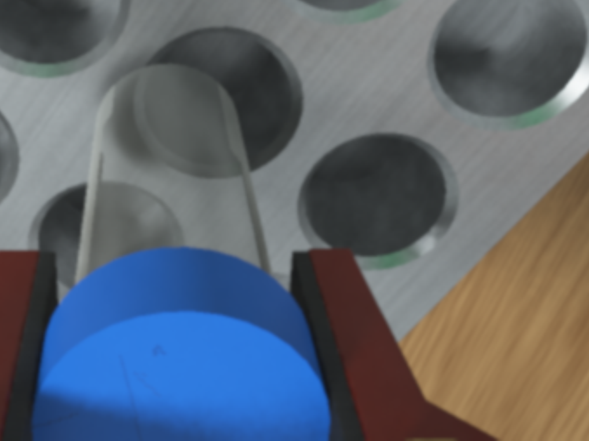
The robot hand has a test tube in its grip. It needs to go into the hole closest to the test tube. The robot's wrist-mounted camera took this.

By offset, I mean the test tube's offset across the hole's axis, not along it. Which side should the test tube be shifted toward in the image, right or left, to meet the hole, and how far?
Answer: Right, 10.5 mm
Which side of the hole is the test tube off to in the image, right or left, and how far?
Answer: Left, 10.5 mm
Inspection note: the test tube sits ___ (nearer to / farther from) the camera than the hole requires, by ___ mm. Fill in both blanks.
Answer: Farther from, 1.6 mm
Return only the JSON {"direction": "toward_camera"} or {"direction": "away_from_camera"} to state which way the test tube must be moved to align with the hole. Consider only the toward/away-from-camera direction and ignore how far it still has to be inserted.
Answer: {"direction": "toward_camera"}
